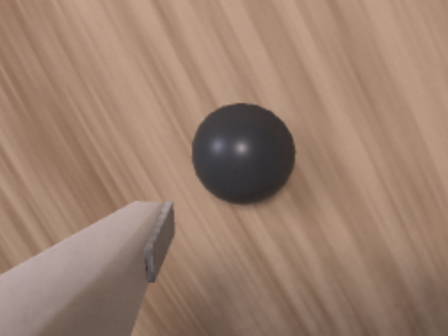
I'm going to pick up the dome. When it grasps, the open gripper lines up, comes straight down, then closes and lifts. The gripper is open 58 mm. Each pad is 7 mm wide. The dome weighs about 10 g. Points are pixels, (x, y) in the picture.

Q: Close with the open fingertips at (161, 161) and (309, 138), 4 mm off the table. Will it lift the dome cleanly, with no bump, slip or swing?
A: Yes
